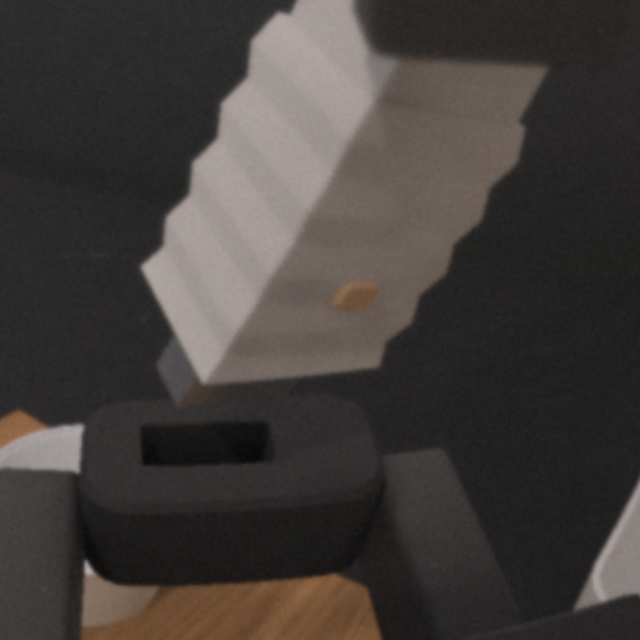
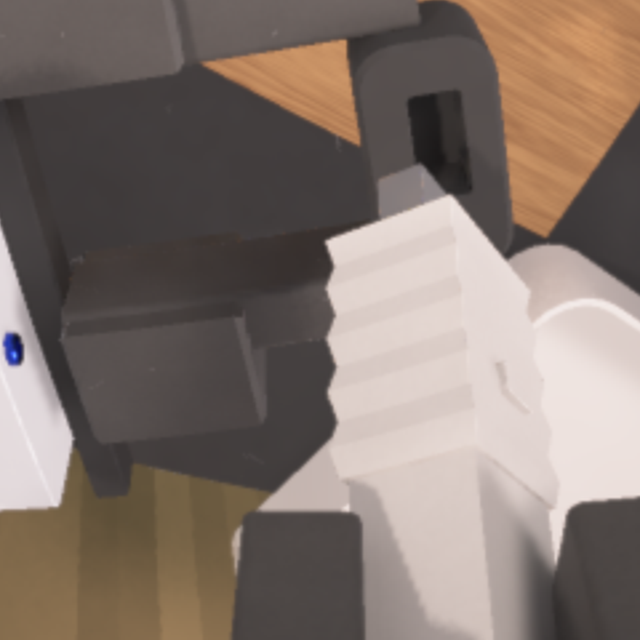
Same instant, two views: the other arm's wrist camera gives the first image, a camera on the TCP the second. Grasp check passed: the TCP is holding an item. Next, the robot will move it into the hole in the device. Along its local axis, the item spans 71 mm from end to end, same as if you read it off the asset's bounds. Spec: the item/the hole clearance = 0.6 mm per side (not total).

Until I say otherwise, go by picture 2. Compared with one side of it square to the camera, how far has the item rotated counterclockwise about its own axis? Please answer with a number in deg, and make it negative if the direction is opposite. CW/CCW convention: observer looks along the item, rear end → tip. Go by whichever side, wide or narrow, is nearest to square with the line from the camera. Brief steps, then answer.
Across its tip, its midline runs from (405, 209) to (446, 194)
Square to the camera, that would run from (403, 204) to (448, 199)
So it's rolled about 23° counterclockwise
Answer: 23

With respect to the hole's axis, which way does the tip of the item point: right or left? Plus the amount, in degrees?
7° right

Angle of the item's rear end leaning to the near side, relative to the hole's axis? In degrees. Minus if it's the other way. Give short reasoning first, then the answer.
If it were straight, the item would be seen about 30° from end-on
It's seen about 51° from end-on
Its rear end leans 51 - 30 = 21° to the far side, so its tip points to the near side
Answer: -21

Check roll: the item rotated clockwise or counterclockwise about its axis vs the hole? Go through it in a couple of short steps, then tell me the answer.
Across its tip, its midline runs from (405, 209) to (446, 194)
Matched to the hole, that would run from (403, 204) to (448, 199)
So it's rolled about 22° counterclockwise
Answer: counterclockwise

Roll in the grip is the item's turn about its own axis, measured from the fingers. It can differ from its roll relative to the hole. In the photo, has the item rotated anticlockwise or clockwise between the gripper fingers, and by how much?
It has rotated 30° anticlockwise between the fingers.

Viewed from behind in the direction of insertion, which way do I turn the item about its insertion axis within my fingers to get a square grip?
Clockwise

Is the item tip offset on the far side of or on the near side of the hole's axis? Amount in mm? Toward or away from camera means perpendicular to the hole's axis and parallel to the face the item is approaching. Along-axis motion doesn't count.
0.2 mm to the far side

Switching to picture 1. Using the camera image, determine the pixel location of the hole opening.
(207, 443)

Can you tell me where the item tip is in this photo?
(221, 384)

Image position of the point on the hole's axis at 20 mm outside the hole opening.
(216, 310)

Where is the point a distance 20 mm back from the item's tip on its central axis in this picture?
(311, 242)

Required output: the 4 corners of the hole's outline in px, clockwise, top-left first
(141, 424), (267, 420), (276, 460), (141, 465)

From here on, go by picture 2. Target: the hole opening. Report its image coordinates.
(440, 147)

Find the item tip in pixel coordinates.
(426, 202)

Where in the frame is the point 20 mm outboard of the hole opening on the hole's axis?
(463, 223)

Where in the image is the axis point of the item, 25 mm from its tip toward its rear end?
(442, 383)

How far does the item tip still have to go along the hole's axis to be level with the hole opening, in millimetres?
12.6 mm

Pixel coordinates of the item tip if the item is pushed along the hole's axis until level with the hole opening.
(414, 155)

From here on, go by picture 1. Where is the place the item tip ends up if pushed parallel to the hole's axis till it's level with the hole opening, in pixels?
(214, 463)
